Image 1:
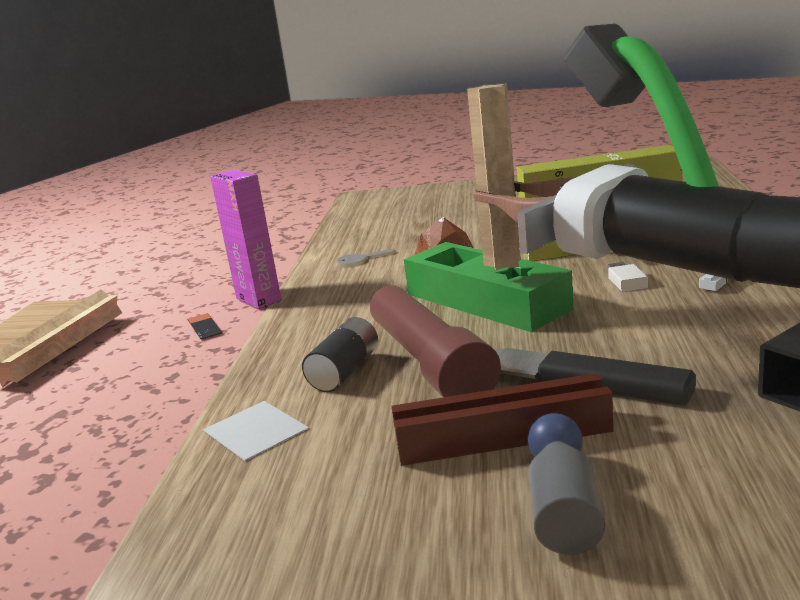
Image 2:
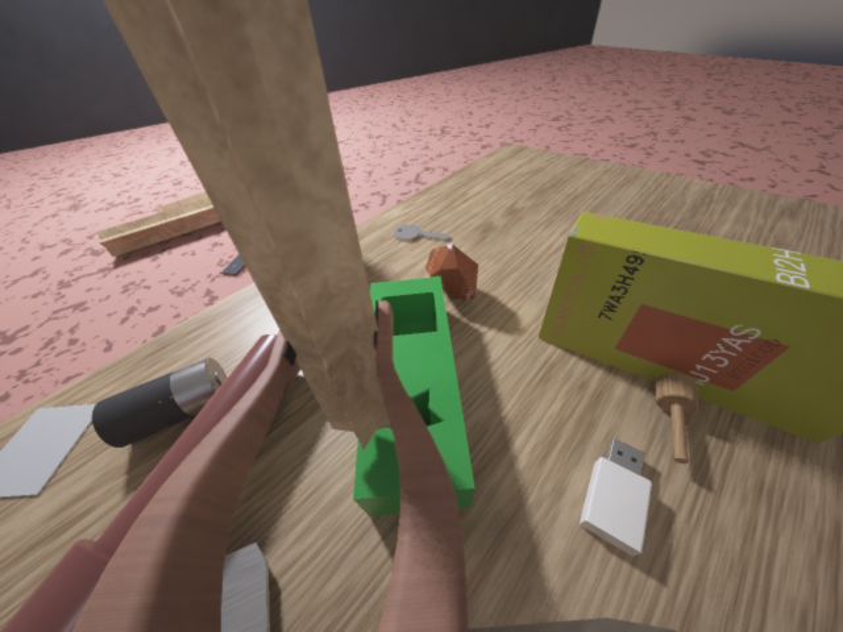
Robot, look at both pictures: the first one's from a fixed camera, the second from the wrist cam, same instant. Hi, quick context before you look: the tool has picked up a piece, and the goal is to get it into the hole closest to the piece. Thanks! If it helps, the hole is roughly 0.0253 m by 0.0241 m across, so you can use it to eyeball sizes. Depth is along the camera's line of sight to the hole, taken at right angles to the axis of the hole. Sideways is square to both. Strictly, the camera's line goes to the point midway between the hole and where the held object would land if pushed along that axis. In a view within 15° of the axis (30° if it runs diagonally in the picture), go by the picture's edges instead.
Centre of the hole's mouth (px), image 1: [516, 271]
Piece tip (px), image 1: [503, 264]
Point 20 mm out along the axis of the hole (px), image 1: [514, 243]
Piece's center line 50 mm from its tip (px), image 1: [497, 187]
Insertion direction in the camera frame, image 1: [0.12, 0.92, 0.37]
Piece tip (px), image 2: [366, 416]
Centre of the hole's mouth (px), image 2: [412, 414]
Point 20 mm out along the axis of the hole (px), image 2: [406, 389]
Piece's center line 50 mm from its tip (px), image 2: [333, 324]
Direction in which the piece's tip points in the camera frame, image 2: [0.05, 0.72, 0.69]
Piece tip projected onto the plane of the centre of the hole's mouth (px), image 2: [372, 429]
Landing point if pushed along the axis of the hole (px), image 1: [505, 281]
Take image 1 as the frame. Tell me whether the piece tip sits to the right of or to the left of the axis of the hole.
Left
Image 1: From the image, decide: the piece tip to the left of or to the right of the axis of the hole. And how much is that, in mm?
Left, 7.7 mm
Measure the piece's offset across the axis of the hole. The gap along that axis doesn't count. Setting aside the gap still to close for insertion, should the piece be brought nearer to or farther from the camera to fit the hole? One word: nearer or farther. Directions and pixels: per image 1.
farther
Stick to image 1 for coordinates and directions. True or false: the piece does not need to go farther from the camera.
False
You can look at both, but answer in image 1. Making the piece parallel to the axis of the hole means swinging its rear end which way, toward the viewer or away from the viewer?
Toward
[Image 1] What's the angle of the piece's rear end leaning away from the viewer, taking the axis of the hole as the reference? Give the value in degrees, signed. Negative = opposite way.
+3
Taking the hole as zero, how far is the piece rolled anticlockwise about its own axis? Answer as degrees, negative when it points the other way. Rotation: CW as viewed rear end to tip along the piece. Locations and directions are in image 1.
0
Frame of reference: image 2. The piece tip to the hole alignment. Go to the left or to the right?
Right
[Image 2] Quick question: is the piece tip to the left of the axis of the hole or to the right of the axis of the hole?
Left
